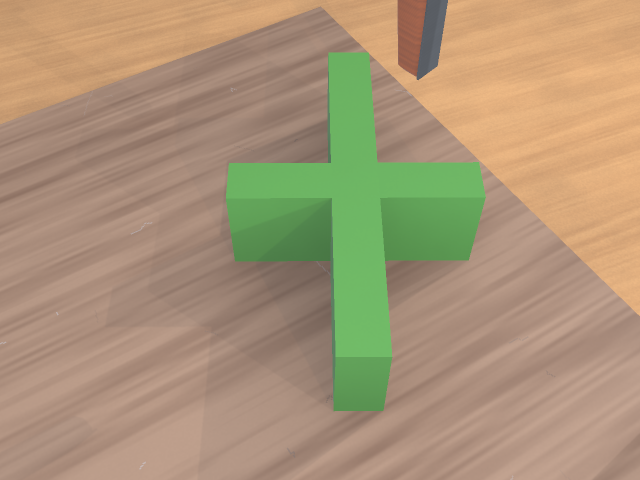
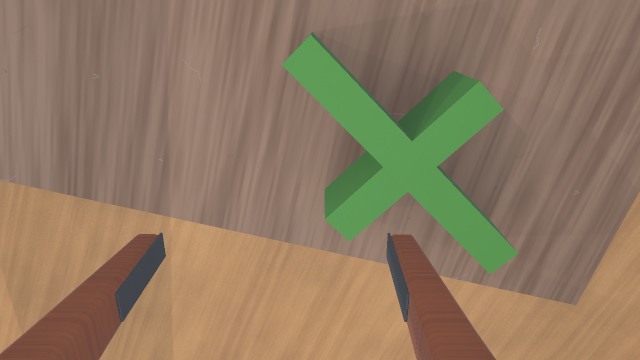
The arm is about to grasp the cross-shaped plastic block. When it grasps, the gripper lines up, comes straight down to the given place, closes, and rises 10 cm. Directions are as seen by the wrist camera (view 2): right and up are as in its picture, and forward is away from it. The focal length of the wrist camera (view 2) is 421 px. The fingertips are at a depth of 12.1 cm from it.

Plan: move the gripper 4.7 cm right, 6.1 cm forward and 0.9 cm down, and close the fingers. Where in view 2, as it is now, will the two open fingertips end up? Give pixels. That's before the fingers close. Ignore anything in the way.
(325, 243) and (472, 243)

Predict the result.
A finger hits the cross-shaped plastic block on the way in.

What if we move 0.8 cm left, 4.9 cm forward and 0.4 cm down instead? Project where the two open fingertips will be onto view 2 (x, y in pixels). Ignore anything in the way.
(188, 236) and (346, 237)

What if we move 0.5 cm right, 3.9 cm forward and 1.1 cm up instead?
(216, 200) and (384, 200)
